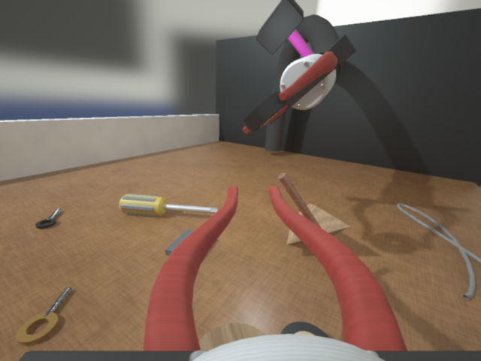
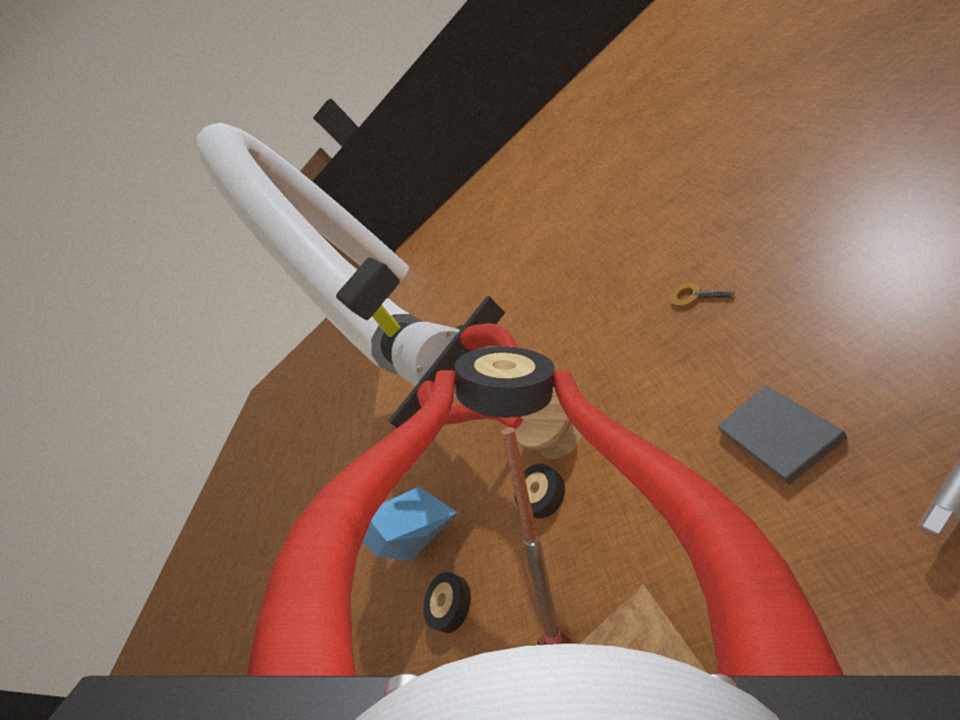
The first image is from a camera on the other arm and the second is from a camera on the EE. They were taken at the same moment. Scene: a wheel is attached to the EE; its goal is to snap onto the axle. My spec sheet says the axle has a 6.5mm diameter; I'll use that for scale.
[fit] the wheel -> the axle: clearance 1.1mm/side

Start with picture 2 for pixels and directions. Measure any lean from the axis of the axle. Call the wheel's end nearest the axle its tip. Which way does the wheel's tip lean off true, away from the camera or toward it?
Away

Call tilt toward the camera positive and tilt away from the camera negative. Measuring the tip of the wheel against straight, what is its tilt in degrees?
-9°

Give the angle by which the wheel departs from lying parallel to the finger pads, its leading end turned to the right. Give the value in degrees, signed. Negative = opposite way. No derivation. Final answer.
0

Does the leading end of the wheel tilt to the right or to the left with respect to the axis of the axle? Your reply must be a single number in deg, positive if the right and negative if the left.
-12

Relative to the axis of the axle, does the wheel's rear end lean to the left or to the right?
Right

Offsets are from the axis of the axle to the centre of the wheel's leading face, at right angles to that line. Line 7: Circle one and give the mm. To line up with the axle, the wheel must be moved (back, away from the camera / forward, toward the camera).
Back, away from the camera, 36 mm

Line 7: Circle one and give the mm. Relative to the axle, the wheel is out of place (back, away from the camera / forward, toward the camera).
Forward, toward the camera, 36 mm

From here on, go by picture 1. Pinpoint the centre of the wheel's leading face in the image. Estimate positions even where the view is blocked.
(269, 119)

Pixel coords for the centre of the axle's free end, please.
(281, 175)

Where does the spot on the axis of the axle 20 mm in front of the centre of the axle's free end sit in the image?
(267, 153)

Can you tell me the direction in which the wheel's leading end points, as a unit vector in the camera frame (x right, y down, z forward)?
[0.65, 0.75, 0.11]

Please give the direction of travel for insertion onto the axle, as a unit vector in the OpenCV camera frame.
[0.57, 0.74, 0.35]

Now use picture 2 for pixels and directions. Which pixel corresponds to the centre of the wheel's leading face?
(503, 393)

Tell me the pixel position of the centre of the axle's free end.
(508, 430)

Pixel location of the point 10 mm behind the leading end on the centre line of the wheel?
(504, 369)

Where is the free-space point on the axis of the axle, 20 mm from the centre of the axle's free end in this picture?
(499, 392)

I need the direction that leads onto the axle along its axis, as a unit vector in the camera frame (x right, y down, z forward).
[0.21, 0.94, 0.25]

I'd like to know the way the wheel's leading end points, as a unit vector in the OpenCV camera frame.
[0.00, 0.92, 0.40]

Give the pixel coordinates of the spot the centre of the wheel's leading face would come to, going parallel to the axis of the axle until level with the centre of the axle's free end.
(519, 467)

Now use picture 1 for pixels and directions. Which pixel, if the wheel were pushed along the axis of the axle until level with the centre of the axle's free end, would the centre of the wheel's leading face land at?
(289, 151)
